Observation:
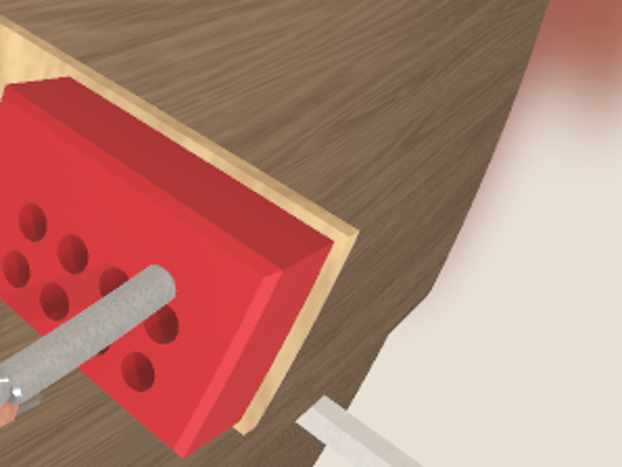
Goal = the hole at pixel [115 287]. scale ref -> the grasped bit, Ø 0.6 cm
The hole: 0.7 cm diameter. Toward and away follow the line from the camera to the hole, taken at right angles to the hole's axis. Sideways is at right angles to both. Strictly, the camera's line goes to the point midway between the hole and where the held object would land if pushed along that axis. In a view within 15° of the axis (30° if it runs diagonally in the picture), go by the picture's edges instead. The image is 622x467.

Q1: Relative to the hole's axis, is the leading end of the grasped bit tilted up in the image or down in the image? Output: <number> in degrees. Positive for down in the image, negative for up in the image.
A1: -11

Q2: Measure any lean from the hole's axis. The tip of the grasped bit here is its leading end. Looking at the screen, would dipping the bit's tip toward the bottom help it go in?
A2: Yes

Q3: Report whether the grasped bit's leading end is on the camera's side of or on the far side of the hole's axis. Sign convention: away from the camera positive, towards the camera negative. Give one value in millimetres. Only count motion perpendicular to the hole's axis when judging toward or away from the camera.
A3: -16.8

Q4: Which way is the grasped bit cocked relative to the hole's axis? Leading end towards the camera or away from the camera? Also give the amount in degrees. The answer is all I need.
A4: 17° towards

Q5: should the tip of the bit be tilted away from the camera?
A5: yes
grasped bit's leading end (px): (163, 280)
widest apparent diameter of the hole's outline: 42 px
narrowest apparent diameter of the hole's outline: 32 px
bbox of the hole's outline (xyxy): [99, 267, 132, 308]
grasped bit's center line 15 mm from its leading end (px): (85, 334)
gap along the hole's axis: 8.3 mm
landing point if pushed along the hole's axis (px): (196, 266)
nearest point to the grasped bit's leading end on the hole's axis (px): (81, 300)
